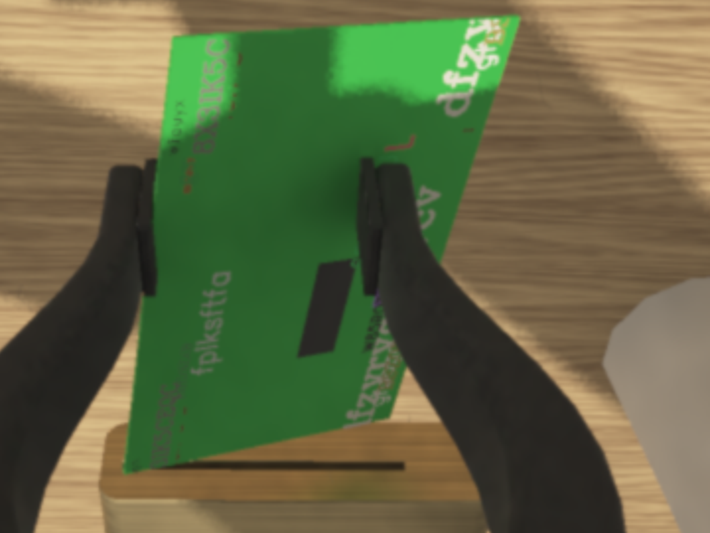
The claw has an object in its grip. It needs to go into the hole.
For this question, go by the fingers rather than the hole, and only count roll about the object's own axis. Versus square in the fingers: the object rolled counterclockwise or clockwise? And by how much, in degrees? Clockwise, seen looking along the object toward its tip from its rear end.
22.5 degrees counterclockwise
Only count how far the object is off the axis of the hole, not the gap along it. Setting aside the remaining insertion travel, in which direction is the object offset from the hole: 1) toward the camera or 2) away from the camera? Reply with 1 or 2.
1
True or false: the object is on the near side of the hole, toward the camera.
True
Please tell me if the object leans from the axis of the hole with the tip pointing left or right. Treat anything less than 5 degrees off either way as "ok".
Left
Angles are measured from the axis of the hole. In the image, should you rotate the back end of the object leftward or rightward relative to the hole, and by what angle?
Leftward, 8.8°
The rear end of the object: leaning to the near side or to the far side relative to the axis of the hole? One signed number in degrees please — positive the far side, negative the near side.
-0.1
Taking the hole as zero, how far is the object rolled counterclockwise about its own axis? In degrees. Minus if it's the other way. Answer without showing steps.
22.5
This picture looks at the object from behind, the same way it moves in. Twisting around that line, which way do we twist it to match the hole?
Clockwise.
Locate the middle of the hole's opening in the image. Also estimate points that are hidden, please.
[263, 465]
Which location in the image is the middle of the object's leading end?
[262, 444]
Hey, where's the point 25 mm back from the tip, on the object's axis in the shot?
[284, 346]
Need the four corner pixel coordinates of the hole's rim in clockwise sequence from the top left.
[124, 460], [403, 461], [404, 469], [123, 469]
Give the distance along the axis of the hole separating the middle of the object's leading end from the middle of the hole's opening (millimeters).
11.2
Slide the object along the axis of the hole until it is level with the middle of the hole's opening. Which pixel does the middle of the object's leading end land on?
[262, 484]
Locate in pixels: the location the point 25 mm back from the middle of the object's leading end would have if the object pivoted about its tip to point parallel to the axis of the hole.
[262, 345]
